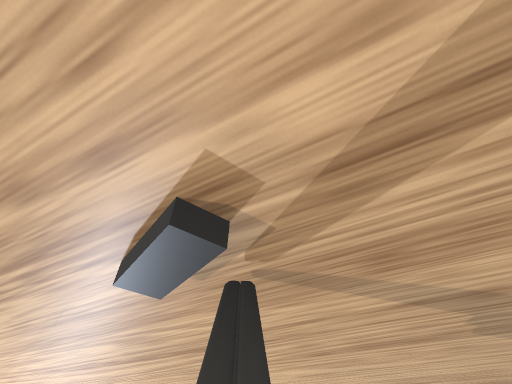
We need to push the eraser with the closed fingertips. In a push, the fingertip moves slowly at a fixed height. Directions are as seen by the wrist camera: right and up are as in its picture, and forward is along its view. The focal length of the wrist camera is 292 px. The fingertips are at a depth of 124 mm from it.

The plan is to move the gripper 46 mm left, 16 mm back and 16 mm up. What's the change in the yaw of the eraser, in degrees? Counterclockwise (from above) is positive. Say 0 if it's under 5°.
-54

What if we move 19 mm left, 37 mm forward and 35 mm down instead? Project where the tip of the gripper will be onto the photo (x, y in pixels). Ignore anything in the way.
[209, 326]
